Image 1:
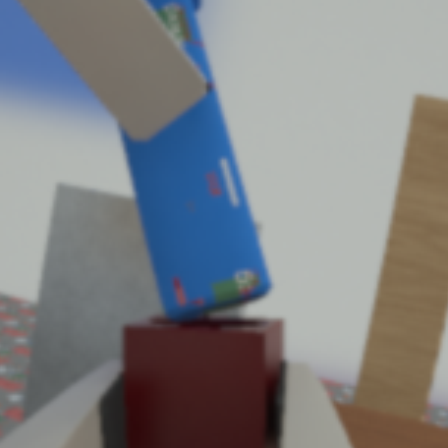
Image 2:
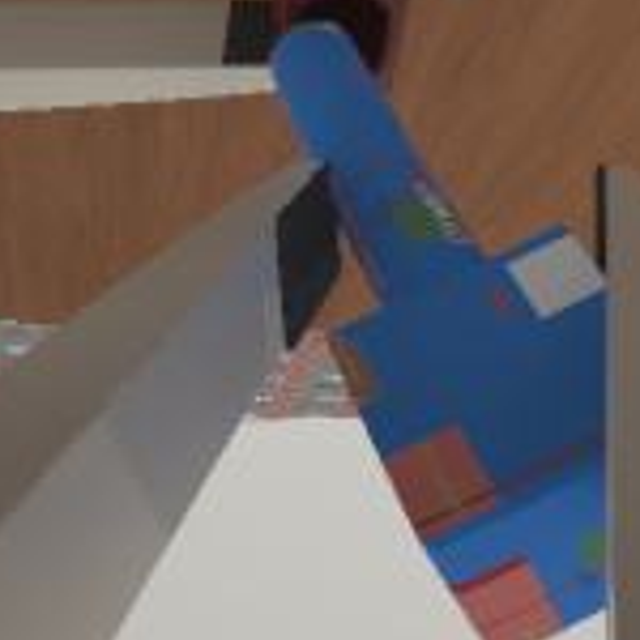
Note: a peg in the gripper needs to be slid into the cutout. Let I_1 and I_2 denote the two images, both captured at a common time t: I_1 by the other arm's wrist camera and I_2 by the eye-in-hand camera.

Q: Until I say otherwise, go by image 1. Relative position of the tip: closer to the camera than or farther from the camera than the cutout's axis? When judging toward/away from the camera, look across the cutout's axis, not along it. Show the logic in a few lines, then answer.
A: Image 1: tip at (220, 307), cutout at (207, 321)
Image 2: tip at (316, 71), cutout at (341, 42)
Let g be the gap along the axis, d the offset away from image 1's camera, and s the offset to the right in image 1
s ≈ 2.6 mm
In image 1 it looks 2.7 mm out along the axis: 0.99 g + 0.13 d = 2.7
In image 2 it looks -4.8 mm across the axis (right is positive): 1.0 d + 0.09 s = -4.8
Solving: g = 3.4 mm, d = -5.0 mm
Answer: closer
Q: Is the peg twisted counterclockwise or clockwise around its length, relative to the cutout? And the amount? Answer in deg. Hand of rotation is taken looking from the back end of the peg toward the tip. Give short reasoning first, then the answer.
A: Across its tip, its midline runs from (172, 319) to (267, 294)
Matched to the cutout, that would run from (175, 321) to (266, 292)
So it's rolled about 20° counterclockwise
Answer: counterclockwise, 20 degrees
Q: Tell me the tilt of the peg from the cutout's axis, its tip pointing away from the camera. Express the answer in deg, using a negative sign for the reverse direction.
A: -15
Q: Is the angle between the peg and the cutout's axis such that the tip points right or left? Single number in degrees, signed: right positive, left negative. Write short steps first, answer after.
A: Tip at (220, 307)
30 mm back along its center line: (181, 160)
If it were straight, that would be at (222, 146)
The difference has a component of 42.0 px left
At about 5.21 px/mm, that's 42.0 / 5.21 = 8.1 mm
Its back end leans asin(8.1 / 30) = 16° that way, so its tip points right
Answer: 16
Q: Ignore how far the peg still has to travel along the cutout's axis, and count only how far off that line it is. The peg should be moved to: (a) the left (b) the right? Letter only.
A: a
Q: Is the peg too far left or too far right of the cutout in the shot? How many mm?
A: Right, 2.6 mm
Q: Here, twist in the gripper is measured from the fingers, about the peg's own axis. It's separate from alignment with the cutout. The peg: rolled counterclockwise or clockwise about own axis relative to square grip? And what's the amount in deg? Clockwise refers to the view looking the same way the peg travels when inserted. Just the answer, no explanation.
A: counterclockwise, 11 degrees
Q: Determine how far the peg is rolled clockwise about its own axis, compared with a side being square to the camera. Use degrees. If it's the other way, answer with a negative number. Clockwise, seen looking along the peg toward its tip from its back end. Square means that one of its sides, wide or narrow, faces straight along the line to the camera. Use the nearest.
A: -6
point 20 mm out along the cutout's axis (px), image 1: (208, 218)
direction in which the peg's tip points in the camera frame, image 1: [0.28, 0.94, -0.18]
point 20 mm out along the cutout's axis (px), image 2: (351, 134)
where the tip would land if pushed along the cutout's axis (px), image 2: (315, 56)
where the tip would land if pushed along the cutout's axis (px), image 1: (220, 325)
